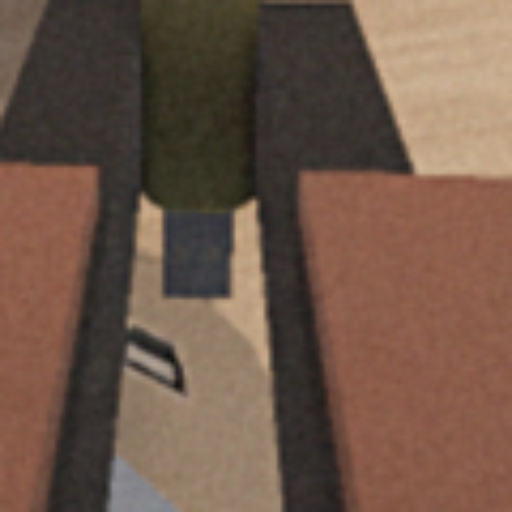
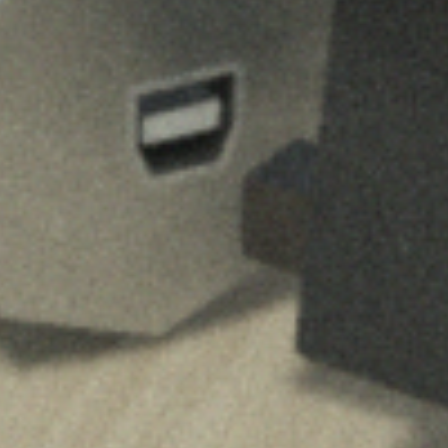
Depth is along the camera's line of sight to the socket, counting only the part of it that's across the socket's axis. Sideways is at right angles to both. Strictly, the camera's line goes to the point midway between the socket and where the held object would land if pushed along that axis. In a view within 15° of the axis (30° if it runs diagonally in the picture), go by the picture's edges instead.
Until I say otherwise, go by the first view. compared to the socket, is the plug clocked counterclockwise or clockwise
clockwise

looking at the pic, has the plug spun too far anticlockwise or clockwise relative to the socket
clockwise

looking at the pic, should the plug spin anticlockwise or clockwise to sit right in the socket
anticlockwise

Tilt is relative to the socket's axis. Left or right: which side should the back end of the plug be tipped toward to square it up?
Right

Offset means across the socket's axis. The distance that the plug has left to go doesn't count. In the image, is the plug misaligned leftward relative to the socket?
Yes

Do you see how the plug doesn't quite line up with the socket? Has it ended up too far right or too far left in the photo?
It's ended up too far left.
